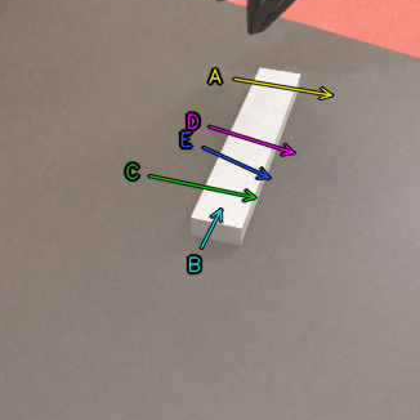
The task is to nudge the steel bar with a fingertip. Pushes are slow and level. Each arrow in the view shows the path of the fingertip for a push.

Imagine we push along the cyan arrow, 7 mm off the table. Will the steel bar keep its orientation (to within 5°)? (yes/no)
yes
